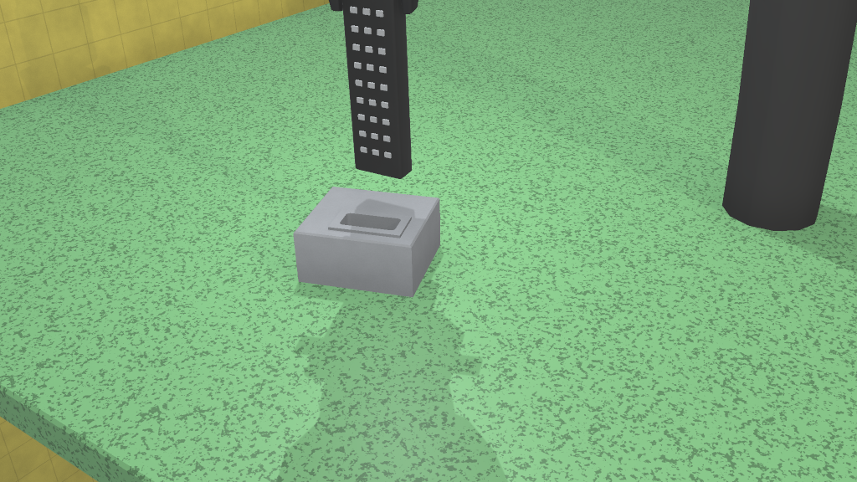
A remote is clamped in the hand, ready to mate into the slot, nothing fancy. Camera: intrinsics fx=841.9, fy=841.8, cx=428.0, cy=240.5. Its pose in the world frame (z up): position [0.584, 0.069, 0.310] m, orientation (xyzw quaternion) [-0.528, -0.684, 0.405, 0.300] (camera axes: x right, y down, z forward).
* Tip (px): [383, 170]
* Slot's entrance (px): [370, 221]
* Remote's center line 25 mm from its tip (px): [381, 137]
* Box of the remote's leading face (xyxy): [356, 161, 411, 179]
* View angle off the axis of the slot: 62 degrees
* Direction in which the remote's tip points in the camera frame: [0.03, 0.86, 0.52]
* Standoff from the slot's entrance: 22.9 mm
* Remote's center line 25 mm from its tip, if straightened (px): [382, 136]
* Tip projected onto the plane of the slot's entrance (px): [385, 199]
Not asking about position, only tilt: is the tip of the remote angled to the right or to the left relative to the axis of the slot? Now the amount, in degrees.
Right, 1 degree
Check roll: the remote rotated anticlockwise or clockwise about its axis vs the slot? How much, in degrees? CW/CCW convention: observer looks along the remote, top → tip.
Clockwise, 14 degrees
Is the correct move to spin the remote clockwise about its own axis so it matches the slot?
No
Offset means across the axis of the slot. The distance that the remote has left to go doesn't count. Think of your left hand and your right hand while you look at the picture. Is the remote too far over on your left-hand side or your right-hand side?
It's too far over on the right-hand side.
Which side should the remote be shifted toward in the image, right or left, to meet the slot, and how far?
Left, 10.9 mm
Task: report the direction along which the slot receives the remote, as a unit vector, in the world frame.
[0.00, 0.00, -1.00]
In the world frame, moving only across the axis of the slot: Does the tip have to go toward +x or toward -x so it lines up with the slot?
+x
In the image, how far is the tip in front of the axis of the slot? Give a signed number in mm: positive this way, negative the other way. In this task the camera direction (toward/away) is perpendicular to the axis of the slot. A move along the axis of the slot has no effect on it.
-32.3
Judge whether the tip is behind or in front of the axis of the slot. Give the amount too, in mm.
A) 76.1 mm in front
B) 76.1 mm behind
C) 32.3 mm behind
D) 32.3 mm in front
C
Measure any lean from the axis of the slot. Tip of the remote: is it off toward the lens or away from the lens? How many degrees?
Away from the lens, 2°
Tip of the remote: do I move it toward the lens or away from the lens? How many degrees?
Toward the lens, 2°
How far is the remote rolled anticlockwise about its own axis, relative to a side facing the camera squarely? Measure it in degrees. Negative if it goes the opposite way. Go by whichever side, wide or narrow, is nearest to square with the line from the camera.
-33
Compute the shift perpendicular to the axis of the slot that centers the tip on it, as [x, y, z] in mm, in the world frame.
[34.0, 0.5, 0.0]
